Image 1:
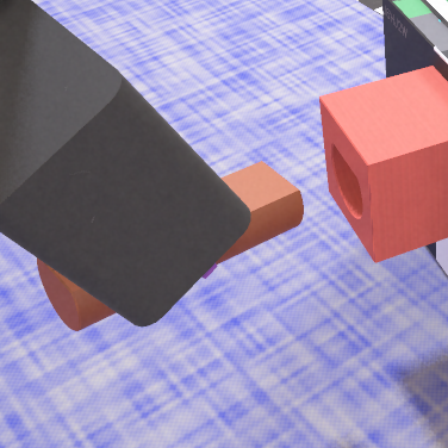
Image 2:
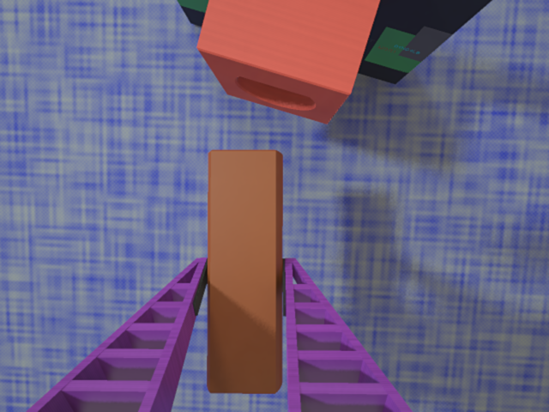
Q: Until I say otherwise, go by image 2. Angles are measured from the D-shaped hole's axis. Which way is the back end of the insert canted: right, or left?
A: It's canted right.
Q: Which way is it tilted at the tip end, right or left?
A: left
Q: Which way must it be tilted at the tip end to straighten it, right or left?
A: right
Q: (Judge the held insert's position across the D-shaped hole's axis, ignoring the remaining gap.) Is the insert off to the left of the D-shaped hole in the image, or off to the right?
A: It's off to the left.
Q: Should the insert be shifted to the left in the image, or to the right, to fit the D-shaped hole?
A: It should be shifted to the right.
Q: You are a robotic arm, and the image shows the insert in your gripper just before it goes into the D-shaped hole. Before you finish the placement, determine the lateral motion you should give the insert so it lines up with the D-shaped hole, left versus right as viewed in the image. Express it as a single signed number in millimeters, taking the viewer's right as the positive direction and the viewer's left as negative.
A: +4 mm
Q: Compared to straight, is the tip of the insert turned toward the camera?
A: No
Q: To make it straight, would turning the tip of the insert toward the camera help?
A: Yes
